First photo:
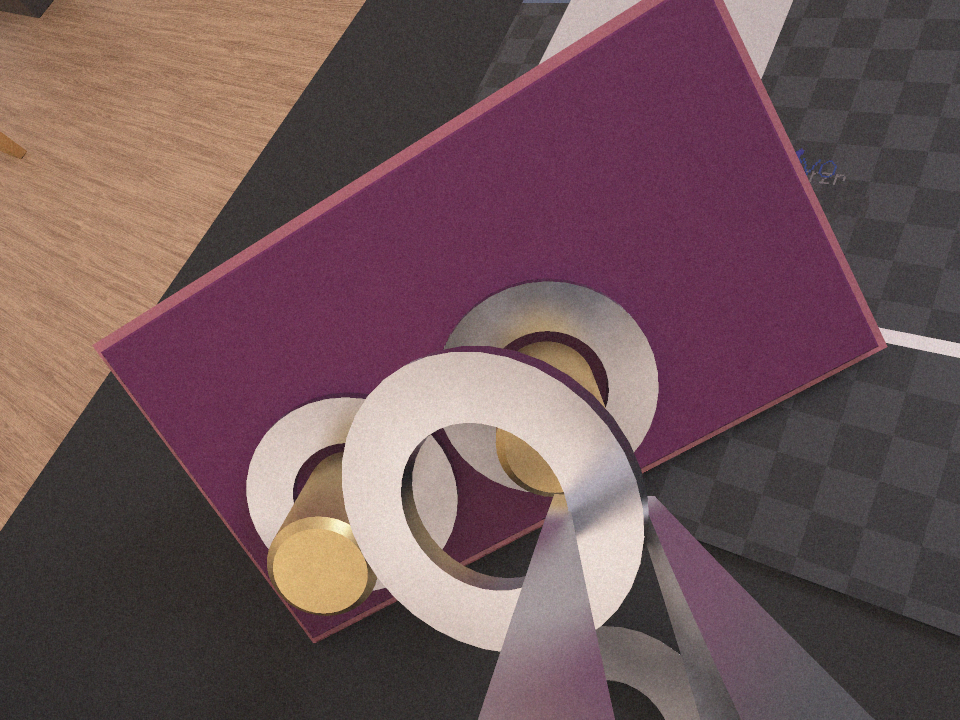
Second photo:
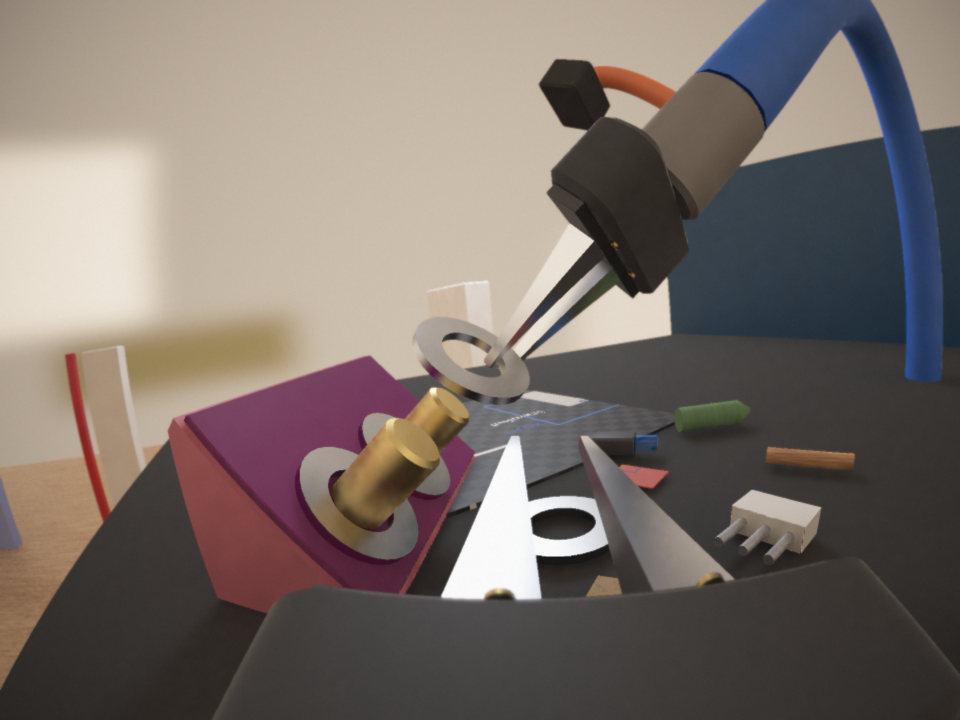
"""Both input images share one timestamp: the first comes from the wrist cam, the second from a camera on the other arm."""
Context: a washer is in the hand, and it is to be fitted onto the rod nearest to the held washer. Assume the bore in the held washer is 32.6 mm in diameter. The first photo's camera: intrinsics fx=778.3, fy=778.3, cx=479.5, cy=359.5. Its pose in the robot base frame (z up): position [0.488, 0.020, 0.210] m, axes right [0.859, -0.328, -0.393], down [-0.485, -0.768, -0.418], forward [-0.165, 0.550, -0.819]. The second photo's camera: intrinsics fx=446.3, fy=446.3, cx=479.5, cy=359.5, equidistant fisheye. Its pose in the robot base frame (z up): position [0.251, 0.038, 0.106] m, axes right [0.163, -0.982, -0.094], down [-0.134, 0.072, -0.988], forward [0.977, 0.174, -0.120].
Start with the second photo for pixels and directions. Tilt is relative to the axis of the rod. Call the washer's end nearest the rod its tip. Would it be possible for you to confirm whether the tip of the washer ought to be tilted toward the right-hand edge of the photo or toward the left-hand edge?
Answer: It ought to be tilted toward the left-hand edge.

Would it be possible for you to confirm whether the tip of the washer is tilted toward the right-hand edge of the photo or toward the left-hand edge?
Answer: It is tilted toward the right-hand edge.

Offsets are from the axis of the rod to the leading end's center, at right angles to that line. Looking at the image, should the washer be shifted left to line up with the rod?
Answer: No

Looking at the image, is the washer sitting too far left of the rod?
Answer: Yes

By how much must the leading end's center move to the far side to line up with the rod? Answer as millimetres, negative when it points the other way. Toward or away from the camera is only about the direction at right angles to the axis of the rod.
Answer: 11.5

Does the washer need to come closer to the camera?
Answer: No.

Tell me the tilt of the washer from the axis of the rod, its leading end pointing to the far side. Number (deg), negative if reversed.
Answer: 17

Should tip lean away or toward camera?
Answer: toward

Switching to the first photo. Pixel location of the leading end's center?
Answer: [490, 498]

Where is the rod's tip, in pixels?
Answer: [555, 446]

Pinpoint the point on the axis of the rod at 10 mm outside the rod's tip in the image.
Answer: [558, 465]

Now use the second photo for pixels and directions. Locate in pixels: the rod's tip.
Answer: [452, 402]

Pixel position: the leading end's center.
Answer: [470, 361]

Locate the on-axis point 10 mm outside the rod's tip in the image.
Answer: [465, 388]

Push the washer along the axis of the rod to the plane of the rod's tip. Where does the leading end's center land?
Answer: [436, 399]

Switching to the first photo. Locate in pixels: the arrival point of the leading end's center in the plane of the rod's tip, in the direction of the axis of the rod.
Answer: [492, 447]

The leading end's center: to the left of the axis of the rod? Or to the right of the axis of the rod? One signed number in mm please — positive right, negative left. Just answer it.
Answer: -13.5

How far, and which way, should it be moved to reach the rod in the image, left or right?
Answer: 13.5 mm right
